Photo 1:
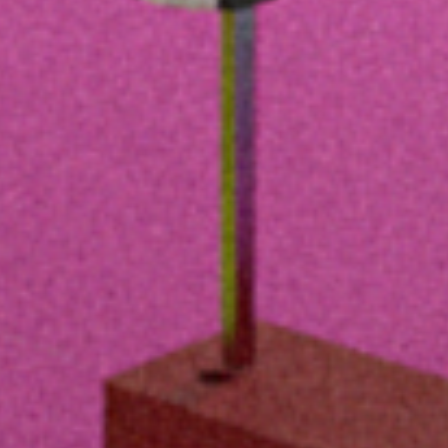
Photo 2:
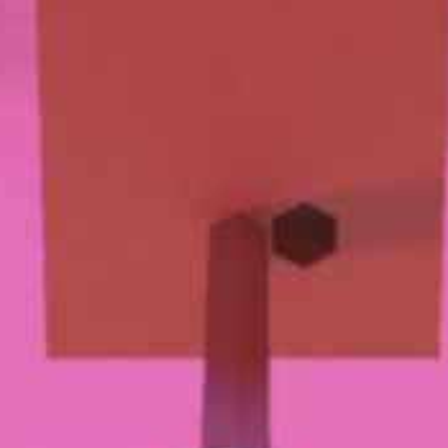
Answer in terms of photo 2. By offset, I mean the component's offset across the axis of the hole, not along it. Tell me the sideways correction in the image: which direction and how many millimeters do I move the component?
Right, 3.8 mm

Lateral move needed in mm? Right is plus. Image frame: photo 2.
3.8 mm

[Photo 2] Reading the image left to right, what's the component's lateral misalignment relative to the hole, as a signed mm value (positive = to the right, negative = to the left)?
-3.8 mm
